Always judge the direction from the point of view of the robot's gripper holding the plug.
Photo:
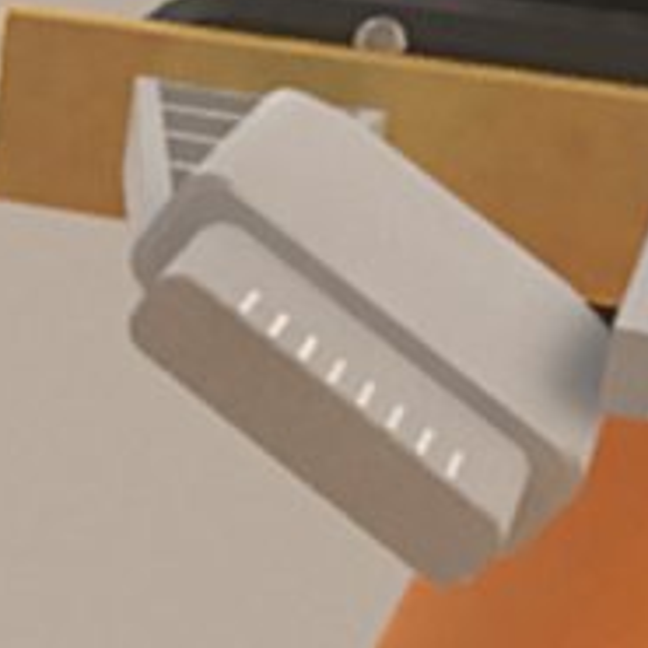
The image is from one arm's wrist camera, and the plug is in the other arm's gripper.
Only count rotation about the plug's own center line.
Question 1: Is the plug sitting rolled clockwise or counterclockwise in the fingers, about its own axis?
Counterclockwise

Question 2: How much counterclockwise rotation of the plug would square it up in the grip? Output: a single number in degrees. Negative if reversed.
-31
